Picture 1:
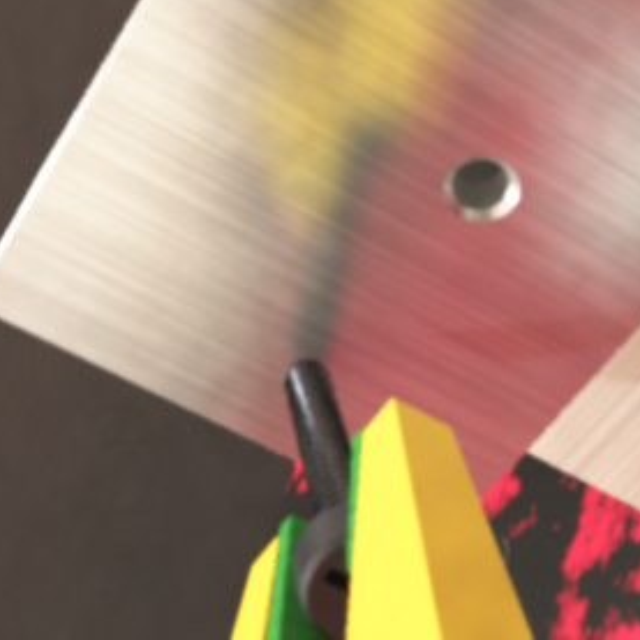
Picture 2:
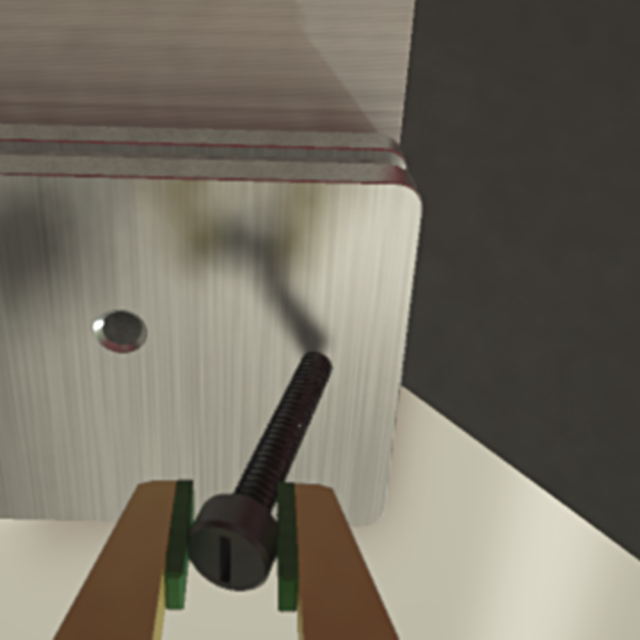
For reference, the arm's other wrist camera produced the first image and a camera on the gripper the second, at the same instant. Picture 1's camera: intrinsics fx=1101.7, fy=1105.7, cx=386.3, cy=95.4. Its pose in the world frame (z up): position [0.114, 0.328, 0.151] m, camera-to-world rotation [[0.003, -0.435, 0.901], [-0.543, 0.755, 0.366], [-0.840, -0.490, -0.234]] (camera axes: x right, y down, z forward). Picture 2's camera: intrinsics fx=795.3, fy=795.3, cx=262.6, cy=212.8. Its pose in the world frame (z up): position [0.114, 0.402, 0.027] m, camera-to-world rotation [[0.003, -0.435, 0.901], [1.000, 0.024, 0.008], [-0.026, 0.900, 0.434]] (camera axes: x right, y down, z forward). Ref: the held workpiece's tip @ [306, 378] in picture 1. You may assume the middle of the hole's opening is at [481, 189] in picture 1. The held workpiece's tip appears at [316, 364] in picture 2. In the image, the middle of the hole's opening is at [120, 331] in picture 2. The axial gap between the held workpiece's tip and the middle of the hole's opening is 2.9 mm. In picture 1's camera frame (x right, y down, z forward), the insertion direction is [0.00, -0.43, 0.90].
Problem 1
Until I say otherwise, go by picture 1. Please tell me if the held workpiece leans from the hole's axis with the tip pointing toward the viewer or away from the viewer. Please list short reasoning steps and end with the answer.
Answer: If it were straight, the held workpiece would be seen about 40° from end-on
It's seen about 26° from end-on
Its back end leans 40 - 26 = 14° toward the viewer, so its tip points away from the viewer
Answer: Away
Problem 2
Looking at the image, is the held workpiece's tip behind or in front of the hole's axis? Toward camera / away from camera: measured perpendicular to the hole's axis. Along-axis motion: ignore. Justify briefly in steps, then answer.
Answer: Picture 1: tip at [306, 378], hole at [481, 189]
Picture 2: tip at [316, 364], hole at [120, 331]
Let g be the gap along the axis, d the offset away from picture 1's camera, and s the offset to the right in picture 1
s ≈ -21.7 mm
In picture 1 it looks 20.7 mm out along the axis: 0.51 g + 0.85 d + 0.14 s = 20.7
In picture 2 it looks -3.0 mm out along the axis: 0.58 g - 0.62 d - 0.53 s = -3.0
Solving: g = 3.0 mm, d = 26.2 mm
Answer: Behind
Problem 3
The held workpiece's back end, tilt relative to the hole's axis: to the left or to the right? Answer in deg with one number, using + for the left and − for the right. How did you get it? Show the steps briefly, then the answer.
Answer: Tip at [306, 378]
30 mm back along its center line: [340, 506]
If it were straight, that would be at [286, 571]
The difference has a component of 55.6 px to the right
At about 9.74 px/mm, that's 55.6 / 9.74 = 5.7 mm
Its back end leans asin(5.7 / 30) = 11° that way, so its tip points to the left
Answer: -11
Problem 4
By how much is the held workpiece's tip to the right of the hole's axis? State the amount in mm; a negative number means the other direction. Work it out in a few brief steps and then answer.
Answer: Tip at [306, 378], hole at [481, 189]
Gap along the axis ≈ 2.9 mm
Pushed straight in, it lands at [307, 363]
Its miss has a component of 173.1 px to the left
Scale that way ≈ 7.99 px/mm
Offset = 173.1 / 7.99 = 21.7 mm
Answer: -21.7
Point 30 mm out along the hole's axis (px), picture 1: [504, 350]
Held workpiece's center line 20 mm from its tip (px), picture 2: [282, 438]
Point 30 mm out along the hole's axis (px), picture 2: [85, 455]
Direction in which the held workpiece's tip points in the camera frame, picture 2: [0.32, -0.38, 0.87]
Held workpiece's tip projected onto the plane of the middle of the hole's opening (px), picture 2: [315, 354]
